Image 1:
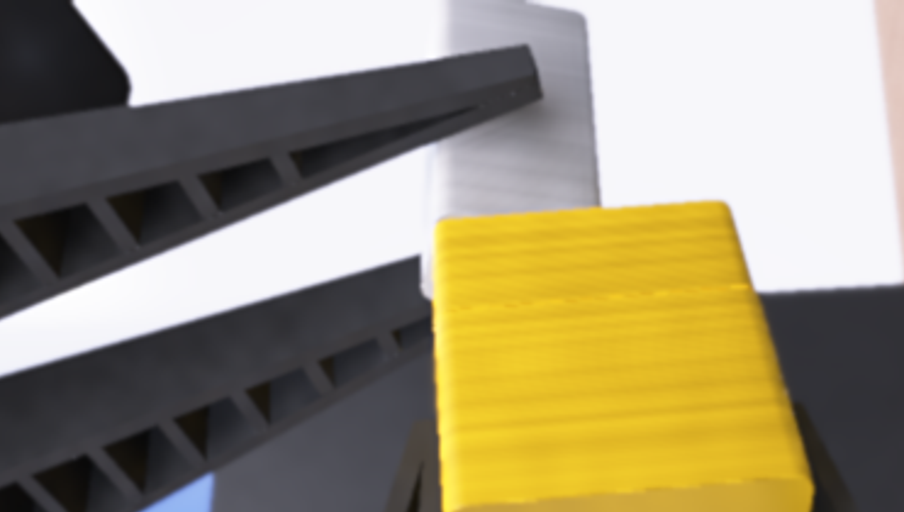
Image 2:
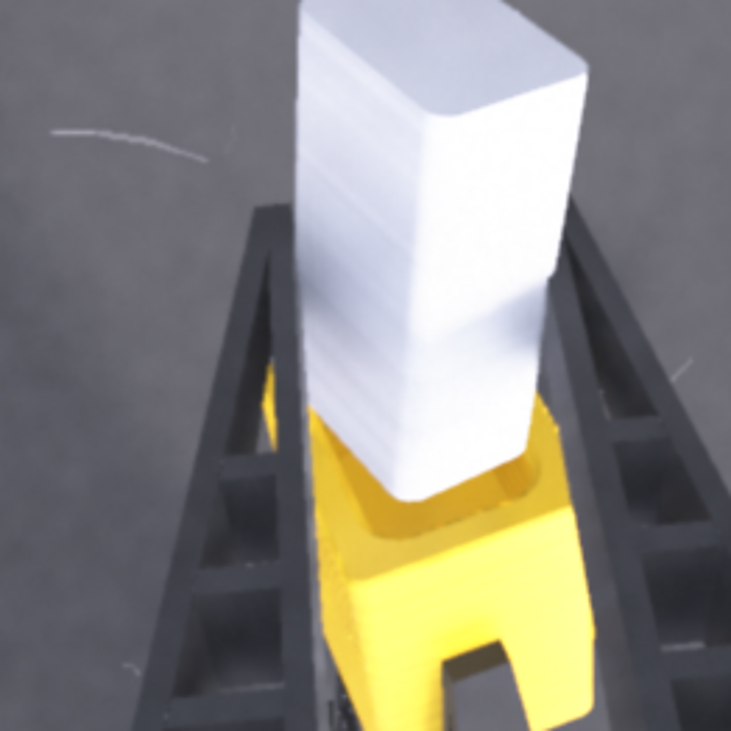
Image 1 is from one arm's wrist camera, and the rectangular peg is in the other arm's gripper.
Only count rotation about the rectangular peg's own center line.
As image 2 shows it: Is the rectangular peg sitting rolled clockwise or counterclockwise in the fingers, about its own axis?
counterclockwise

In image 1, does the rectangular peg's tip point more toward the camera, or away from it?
toward
